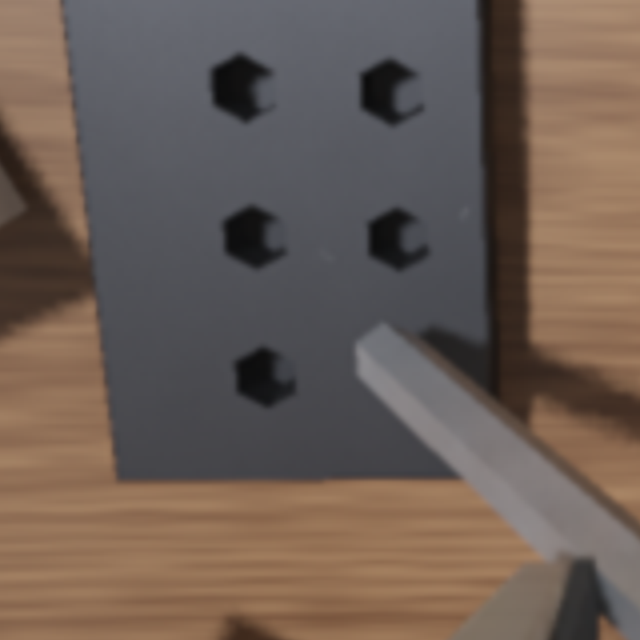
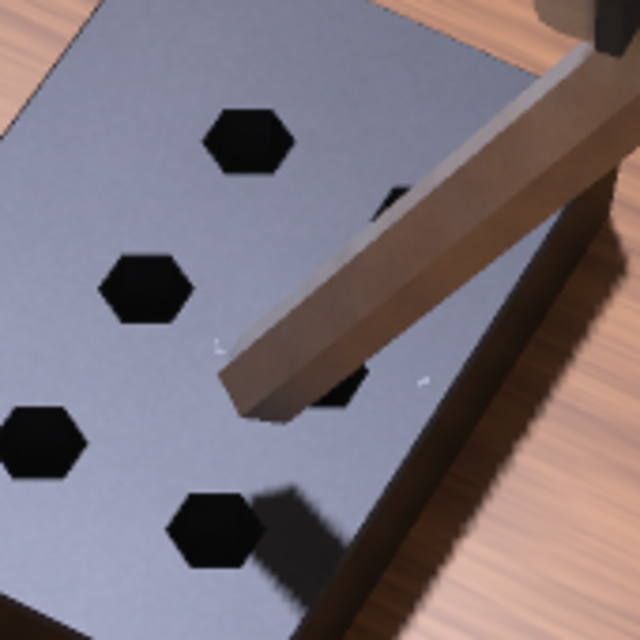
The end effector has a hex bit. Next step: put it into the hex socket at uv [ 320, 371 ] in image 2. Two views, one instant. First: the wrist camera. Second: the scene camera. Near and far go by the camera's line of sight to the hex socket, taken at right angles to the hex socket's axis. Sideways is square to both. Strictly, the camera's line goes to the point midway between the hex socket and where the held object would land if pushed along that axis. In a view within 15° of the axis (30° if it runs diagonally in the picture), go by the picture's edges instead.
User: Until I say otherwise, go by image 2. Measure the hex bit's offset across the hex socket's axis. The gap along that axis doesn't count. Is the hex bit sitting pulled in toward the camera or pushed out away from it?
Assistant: Pulled in toward the camera, 9.1 mm.
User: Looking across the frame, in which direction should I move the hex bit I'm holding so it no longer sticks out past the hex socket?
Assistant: To the right.
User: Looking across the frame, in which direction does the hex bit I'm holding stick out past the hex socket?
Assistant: To the left.
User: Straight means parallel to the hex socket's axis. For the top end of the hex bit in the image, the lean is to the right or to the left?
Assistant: right
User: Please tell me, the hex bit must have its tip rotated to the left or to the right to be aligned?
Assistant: To the right.
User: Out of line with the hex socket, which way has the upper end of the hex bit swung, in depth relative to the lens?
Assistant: Toward the lens
